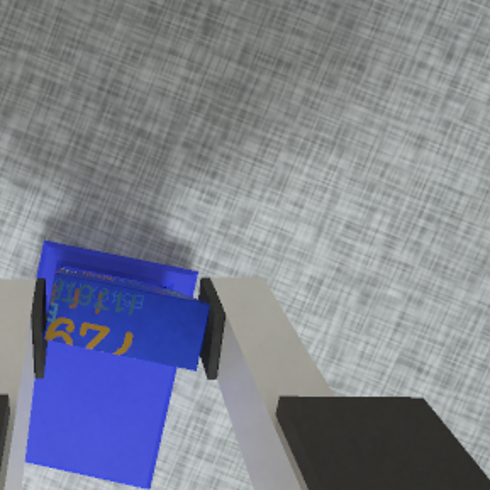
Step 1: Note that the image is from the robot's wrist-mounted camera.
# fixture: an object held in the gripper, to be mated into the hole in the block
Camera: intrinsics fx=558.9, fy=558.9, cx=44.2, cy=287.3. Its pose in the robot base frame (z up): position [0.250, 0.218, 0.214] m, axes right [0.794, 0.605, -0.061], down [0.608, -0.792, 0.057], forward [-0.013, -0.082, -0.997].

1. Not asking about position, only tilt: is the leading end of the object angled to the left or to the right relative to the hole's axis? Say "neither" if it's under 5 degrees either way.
neither
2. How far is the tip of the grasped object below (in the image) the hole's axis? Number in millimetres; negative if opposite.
-1
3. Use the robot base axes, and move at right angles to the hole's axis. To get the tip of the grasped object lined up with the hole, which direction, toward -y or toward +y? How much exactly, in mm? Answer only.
1 mm -y
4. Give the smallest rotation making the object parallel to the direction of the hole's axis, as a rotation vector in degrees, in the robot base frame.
[0, 0, 0]
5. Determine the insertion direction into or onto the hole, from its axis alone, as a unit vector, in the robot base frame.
[0.00, 0.00, -1.00]
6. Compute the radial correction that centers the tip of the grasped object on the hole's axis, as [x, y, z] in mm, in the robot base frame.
[0.3, -0.5, 0.0]
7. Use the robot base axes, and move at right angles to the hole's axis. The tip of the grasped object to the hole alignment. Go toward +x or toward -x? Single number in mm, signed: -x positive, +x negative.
0
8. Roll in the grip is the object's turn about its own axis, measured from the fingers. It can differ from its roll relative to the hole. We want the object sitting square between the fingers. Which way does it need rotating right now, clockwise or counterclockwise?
It needs rotating counterclockwise, by 12°.
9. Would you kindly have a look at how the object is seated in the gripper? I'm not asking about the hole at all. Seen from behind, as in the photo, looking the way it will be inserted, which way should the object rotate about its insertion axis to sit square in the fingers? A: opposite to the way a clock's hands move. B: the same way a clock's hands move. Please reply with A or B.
A
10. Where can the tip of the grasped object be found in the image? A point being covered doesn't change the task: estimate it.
[111, 301]
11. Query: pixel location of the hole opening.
[109, 300]
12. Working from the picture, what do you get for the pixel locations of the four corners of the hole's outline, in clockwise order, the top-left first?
[61, 265], [167, 287], [157, 335], [52, 313]
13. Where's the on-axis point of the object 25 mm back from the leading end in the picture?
[116, 308]
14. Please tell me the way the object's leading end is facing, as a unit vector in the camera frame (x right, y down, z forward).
[0.06, -0.06, 1.00]
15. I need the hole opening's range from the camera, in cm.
19.7 cm
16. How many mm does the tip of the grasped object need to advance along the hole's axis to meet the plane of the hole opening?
Hard to tell when looking along the axis: roughly 0 to 17 mm. A look from the side would help.
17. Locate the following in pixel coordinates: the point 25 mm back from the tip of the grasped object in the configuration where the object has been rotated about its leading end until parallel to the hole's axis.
[116, 308]
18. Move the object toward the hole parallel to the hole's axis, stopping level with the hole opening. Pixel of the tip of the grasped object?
[109, 298]
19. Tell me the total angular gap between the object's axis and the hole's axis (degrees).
0
